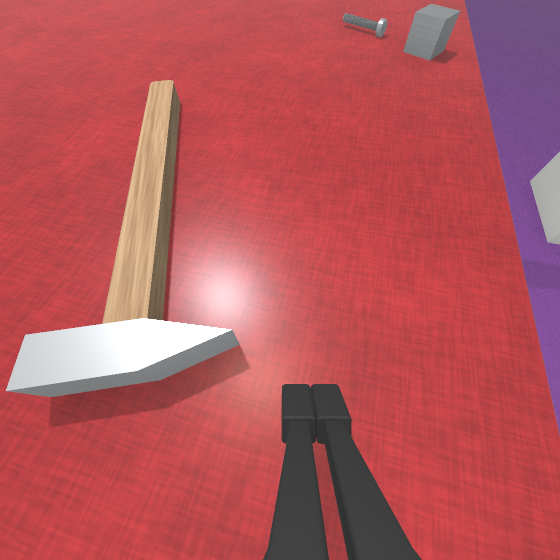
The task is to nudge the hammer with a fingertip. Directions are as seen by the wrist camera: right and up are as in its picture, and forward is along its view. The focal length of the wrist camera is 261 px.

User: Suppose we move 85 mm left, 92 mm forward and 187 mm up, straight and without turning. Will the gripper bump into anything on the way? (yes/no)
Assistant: no

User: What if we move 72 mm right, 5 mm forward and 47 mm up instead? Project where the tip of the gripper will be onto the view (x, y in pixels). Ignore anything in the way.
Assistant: (485, 274)
